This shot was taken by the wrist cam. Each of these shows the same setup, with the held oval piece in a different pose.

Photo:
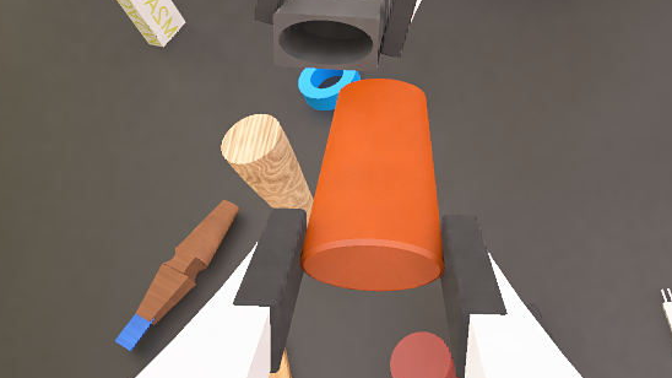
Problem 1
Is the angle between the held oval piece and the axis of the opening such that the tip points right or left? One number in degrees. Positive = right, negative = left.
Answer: -2

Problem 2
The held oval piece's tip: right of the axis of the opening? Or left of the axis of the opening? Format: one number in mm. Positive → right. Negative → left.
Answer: 24

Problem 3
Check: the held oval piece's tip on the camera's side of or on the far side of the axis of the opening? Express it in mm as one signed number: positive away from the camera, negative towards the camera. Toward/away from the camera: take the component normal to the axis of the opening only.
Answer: 10

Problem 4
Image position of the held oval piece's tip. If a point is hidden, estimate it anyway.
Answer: (382, 95)

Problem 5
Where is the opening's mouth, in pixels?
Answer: (325, 42)

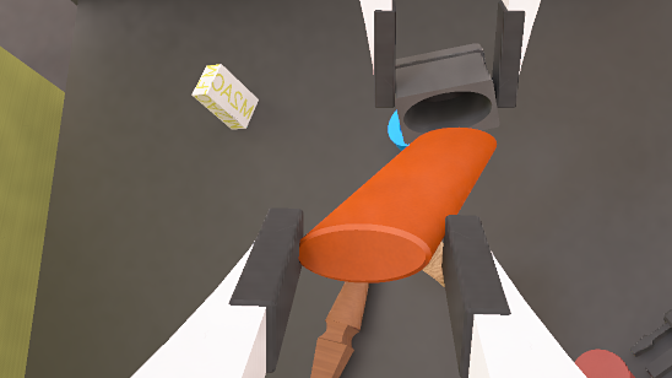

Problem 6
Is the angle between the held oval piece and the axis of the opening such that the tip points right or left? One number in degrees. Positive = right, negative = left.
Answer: 14

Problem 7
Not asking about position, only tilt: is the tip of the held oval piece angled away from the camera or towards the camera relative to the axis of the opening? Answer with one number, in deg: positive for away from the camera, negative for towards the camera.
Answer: 15

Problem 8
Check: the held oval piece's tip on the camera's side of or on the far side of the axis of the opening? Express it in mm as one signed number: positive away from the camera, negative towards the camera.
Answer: 5

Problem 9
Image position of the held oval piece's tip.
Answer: (454, 145)

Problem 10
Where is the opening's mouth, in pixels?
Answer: (447, 112)

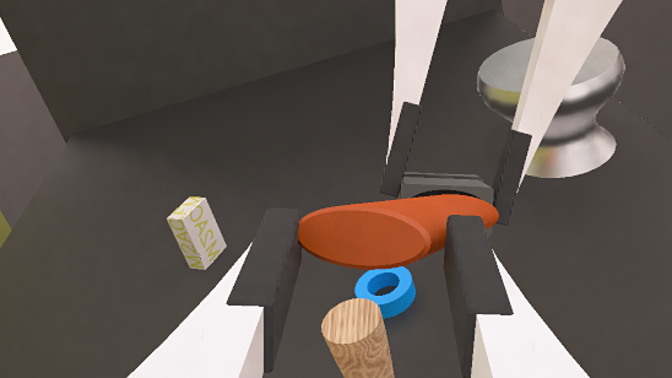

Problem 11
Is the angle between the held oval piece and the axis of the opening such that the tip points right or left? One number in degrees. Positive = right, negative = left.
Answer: 19

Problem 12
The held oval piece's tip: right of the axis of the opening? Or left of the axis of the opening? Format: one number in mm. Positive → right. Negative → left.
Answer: 0

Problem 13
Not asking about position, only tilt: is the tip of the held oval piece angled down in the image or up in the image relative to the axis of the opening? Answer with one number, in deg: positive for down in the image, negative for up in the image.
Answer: 5

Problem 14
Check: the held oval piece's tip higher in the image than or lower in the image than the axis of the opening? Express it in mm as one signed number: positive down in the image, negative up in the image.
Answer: -3

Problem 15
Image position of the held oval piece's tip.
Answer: (456, 213)

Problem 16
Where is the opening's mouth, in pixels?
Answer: (446, 209)

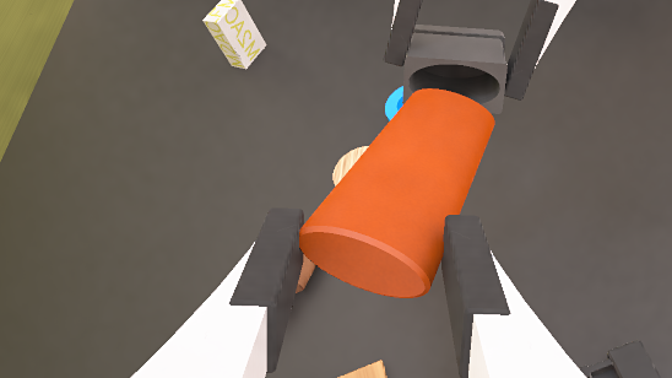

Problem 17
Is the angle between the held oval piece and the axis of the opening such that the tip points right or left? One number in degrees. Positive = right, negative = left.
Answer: 11

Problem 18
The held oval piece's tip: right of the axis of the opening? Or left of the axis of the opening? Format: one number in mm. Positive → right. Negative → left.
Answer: 0

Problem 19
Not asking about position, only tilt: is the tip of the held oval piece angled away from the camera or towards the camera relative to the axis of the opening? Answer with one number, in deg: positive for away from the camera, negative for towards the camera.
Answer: 2

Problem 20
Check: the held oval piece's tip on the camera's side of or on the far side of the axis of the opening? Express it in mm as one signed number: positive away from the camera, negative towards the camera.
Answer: 4

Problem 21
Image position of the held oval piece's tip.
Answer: (452, 109)

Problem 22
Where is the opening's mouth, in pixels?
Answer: (454, 85)

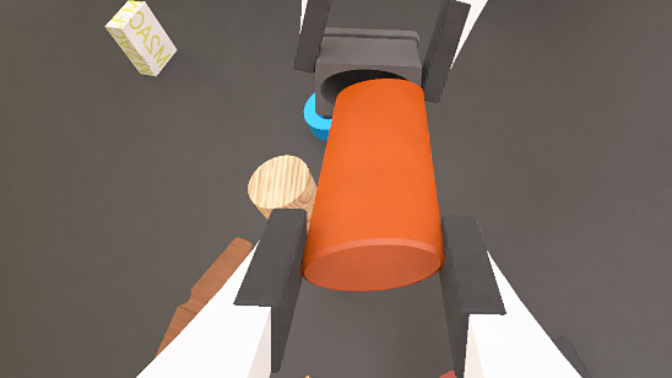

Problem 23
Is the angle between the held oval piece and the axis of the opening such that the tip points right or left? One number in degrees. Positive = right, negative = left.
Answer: 1

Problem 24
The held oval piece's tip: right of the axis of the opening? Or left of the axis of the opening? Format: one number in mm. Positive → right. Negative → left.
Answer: 4

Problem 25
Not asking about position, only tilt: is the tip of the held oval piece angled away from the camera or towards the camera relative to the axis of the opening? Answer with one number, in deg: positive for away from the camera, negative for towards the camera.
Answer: 0

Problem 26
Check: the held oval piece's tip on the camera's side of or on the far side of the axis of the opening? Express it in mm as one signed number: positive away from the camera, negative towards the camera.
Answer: 1

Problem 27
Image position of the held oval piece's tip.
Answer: (379, 95)

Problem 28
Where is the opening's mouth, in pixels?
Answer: (368, 91)

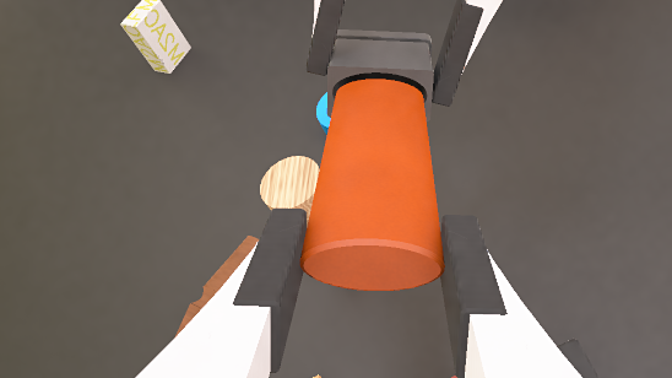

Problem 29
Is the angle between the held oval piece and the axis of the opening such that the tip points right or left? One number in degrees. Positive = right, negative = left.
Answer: 0

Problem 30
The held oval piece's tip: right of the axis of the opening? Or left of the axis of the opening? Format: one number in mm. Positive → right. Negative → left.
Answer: 0

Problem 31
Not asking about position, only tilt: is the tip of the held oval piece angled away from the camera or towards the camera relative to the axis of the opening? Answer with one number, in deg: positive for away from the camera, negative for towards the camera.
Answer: 0

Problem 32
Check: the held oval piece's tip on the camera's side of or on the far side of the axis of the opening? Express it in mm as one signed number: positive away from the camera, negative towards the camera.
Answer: 0

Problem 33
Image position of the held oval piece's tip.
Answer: (379, 95)

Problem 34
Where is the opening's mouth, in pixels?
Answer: (379, 94)

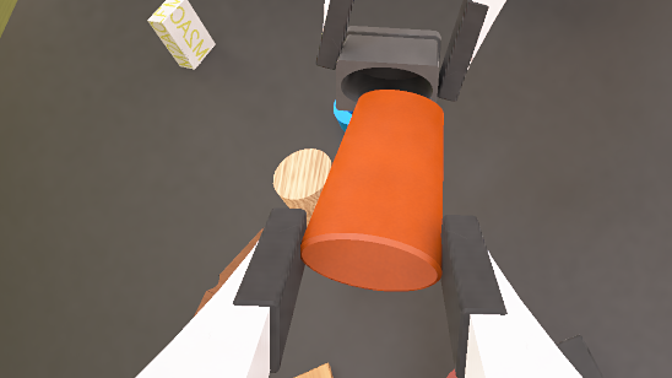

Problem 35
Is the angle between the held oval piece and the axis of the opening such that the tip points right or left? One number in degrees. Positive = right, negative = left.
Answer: 2

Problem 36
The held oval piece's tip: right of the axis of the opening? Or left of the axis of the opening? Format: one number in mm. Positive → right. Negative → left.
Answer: 6

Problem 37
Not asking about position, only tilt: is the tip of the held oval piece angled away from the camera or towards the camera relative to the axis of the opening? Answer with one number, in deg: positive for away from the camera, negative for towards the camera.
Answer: 2

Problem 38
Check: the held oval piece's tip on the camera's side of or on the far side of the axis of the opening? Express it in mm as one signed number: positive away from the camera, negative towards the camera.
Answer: 3

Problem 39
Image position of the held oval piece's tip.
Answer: (400, 107)

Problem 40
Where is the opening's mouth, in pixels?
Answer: (386, 88)
